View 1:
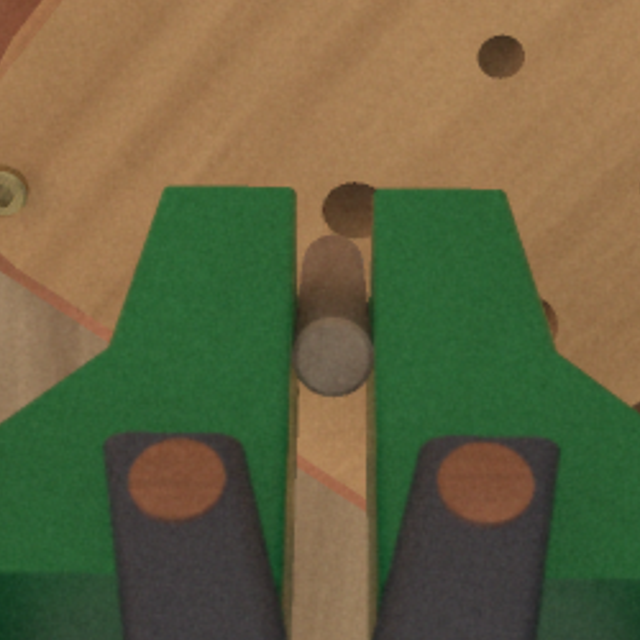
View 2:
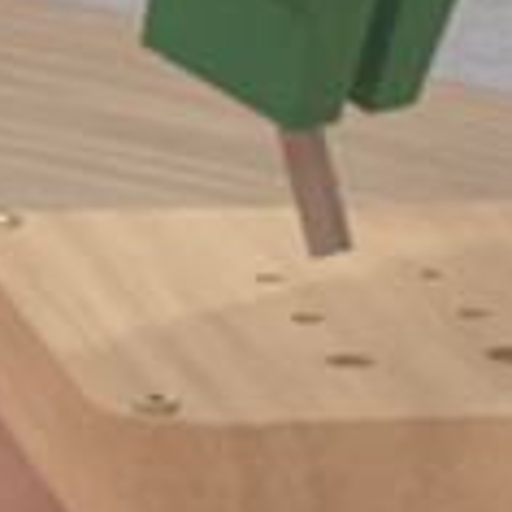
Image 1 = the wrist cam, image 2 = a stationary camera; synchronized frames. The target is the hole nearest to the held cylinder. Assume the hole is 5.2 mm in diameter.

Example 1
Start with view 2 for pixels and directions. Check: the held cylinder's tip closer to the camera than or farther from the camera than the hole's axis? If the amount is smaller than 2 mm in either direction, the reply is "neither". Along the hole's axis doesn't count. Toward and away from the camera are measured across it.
neither

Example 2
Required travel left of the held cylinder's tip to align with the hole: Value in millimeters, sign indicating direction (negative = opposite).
-2.1

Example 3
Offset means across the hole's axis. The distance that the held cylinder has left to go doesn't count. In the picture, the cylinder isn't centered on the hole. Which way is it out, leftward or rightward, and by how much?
Leftward, 2.1 mm

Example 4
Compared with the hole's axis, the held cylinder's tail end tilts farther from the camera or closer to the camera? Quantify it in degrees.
Farther, 13 degrees

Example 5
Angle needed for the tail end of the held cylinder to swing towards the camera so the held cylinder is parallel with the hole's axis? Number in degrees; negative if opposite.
+13

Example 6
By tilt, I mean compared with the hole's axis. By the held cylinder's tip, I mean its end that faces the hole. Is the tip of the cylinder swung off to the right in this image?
Yes.
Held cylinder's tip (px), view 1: (333, 264)
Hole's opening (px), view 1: (354, 211)
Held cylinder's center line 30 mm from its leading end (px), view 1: (333, 353)
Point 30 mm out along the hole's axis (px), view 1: (357, 433)
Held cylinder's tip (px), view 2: (332, 255)
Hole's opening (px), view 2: (350, 360)
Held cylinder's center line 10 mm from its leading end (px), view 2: (306, 156)
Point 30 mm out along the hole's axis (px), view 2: (360, 61)
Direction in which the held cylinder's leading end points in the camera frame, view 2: [0.25, 0.96, 0.09]
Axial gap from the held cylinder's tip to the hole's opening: 10.8 mm
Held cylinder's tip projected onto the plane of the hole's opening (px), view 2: (329, 361)
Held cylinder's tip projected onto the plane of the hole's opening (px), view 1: (333, 196)

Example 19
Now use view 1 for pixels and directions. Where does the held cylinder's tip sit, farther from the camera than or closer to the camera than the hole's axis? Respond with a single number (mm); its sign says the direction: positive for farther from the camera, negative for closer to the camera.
-1.4

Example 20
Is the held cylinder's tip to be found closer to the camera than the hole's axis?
Yes
